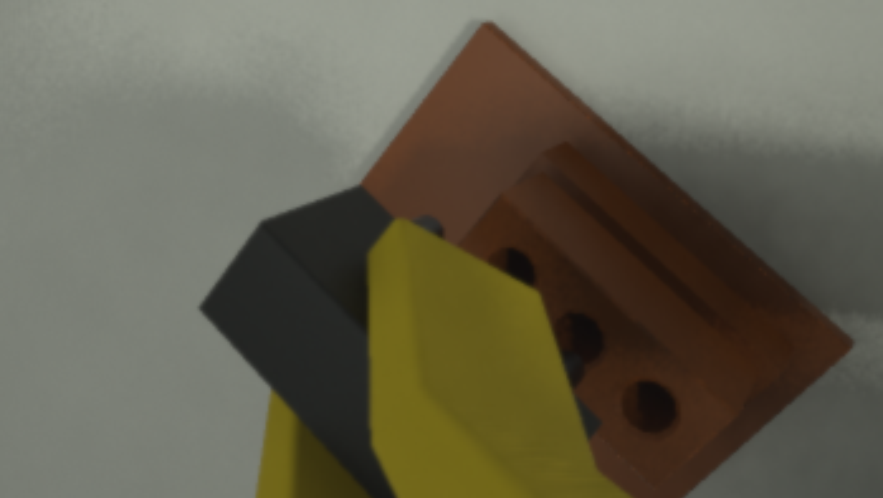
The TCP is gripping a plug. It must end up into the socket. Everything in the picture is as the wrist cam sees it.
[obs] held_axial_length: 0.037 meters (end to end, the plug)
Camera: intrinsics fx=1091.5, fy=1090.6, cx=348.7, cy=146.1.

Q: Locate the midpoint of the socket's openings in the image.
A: (575,340)
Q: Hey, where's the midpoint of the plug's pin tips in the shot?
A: (495,299)
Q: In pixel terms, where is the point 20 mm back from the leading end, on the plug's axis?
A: (428,347)
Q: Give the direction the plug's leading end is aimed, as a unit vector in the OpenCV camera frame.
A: [0.48, -0.14, 0.86]
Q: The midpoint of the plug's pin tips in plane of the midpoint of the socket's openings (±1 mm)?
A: No
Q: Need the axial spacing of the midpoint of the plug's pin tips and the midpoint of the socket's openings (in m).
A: 0.007 m
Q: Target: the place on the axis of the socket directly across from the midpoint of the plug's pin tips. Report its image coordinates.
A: (557,358)
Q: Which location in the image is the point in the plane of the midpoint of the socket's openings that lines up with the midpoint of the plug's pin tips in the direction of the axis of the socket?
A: (516,284)
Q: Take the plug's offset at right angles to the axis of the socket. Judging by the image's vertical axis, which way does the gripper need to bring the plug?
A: Down
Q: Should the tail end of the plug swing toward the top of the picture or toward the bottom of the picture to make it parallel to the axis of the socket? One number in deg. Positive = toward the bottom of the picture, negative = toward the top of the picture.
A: 0
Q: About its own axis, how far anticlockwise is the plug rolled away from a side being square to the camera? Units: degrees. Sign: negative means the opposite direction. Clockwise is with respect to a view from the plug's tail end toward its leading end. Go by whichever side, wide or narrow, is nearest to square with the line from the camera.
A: 11
